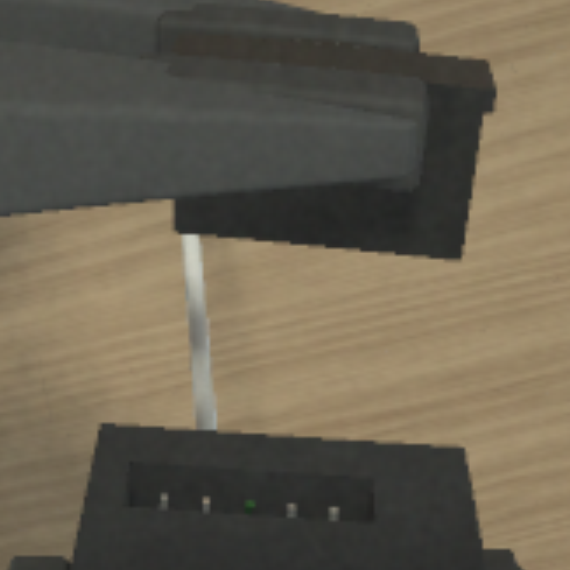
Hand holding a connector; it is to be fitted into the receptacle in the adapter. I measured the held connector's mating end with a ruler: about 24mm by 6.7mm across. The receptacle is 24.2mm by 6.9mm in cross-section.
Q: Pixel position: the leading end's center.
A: [318, 229]
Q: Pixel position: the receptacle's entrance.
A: [250, 491]
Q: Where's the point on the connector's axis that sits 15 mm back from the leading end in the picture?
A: [332, 62]
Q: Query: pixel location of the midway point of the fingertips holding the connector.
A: [417, 101]
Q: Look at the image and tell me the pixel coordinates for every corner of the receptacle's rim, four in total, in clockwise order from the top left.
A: [130, 461], [371, 477], [375, 523], [122, 505]
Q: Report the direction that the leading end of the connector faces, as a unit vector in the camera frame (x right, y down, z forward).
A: [0.01, 0.83, 0.55]
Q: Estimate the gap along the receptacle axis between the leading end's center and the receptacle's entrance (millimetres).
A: 29 mm
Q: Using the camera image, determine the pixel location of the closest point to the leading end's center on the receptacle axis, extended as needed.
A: [272, 228]
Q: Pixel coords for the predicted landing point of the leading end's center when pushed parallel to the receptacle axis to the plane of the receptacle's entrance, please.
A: [290, 493]
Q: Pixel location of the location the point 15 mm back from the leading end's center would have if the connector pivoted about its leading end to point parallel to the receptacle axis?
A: [332, 62]
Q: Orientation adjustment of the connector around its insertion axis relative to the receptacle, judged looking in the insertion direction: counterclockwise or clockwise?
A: counterclockwise
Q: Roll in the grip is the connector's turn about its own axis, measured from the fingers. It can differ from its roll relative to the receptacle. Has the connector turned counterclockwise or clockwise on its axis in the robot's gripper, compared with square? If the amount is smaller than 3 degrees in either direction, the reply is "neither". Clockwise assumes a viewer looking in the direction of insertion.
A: neither
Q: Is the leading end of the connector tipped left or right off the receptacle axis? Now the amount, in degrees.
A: 0 degrees
